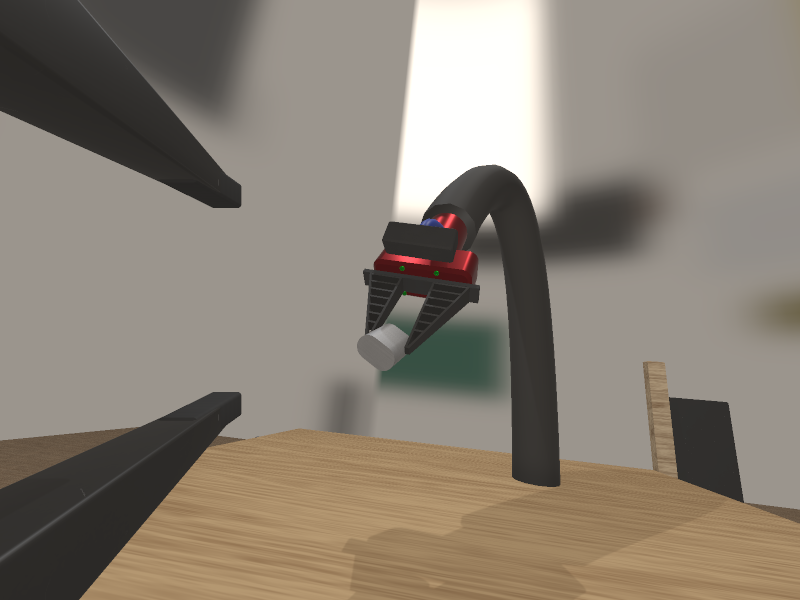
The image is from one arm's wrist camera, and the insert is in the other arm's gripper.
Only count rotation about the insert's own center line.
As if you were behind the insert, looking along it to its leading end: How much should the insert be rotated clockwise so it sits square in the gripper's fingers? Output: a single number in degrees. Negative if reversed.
+26.5
